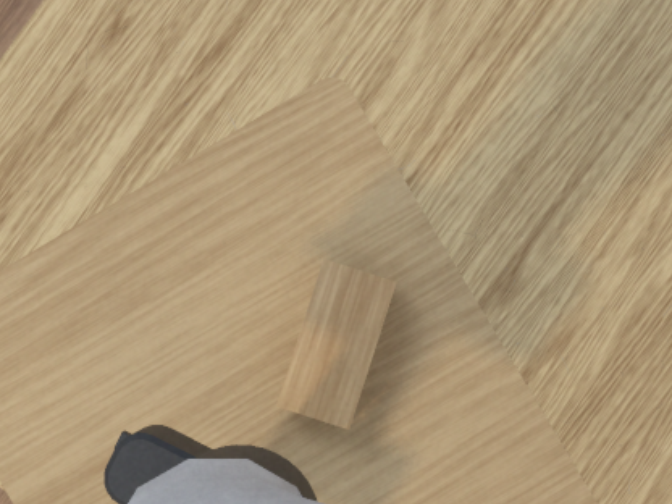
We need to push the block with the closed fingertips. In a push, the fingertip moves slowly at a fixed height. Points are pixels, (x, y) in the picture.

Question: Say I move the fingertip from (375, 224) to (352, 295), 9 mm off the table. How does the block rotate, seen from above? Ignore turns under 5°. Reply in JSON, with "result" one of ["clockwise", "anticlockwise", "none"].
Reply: {"result": "none"}
